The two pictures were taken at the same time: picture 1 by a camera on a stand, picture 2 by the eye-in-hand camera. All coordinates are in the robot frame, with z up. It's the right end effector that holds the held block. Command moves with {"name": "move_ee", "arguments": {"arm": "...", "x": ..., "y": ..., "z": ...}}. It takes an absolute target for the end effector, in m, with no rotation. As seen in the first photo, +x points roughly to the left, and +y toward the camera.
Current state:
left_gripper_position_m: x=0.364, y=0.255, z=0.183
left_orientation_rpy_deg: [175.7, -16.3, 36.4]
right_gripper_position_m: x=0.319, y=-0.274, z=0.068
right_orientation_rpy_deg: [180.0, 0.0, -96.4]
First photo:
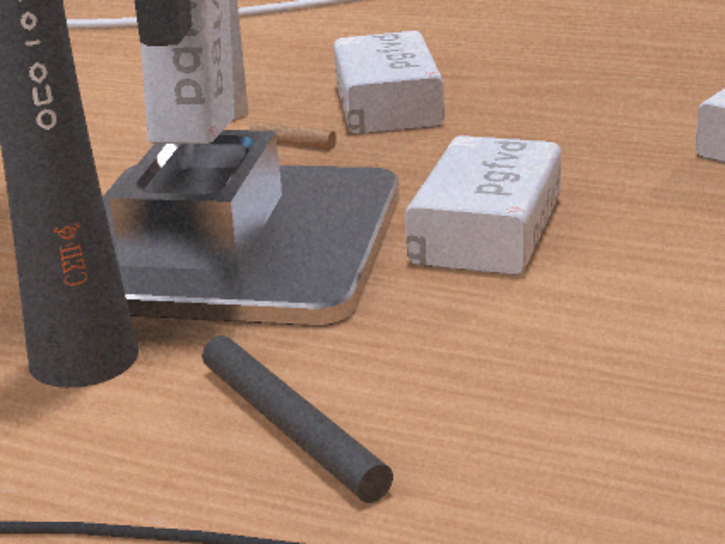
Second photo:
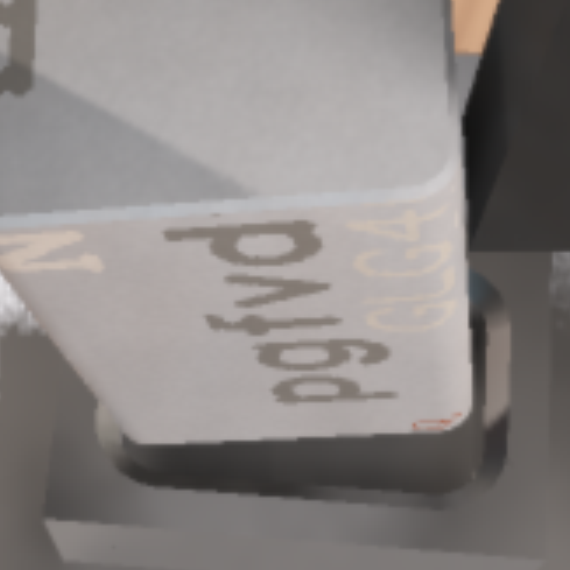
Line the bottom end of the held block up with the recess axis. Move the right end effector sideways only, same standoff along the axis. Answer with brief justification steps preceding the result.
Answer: Now at x=0.319, y=-0.274, z=0.068
Move by x=0.000, y=0.002, z=0.000
x: 0.319 + 0.000 = 0.319
y: -0.274 + 0.002 = -0.272
z: 0.068 + 0.000 = 0.068
So: {"name": "move_ee", "arguments": {"arm": "right", "x": 0.319, "y": -0.272, "z": 0.068}}
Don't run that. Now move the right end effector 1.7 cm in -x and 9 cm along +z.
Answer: {"name": "move_ee", "arguments": {"arm": "right", "x": 0.302, "y": -0.274, "z": 0.158}}
